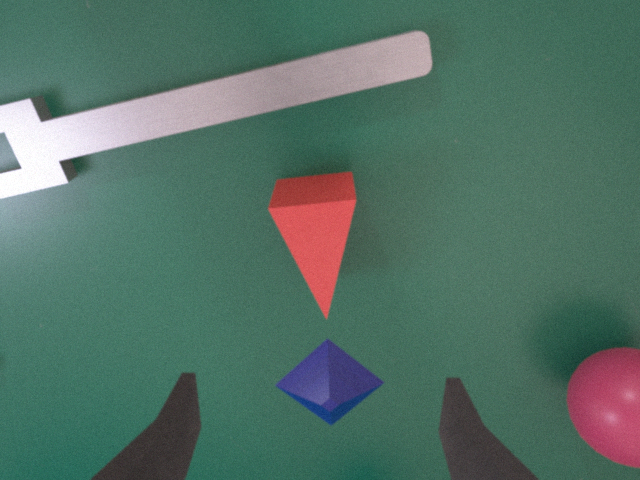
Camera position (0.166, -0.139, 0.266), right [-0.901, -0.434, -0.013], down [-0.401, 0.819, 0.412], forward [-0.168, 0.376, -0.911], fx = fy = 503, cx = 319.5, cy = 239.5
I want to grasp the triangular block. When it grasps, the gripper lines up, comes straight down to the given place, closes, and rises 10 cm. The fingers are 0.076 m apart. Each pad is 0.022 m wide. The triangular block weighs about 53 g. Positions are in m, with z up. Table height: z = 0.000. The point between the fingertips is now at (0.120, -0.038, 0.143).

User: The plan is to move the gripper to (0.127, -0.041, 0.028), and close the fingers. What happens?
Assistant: It's held firmly, and lifts cleanly.

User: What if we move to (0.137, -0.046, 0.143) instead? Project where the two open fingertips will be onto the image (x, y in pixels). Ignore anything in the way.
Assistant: (153, 362) and (406, 367)

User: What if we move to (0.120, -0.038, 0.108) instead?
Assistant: (220, 334) and (422, 338)
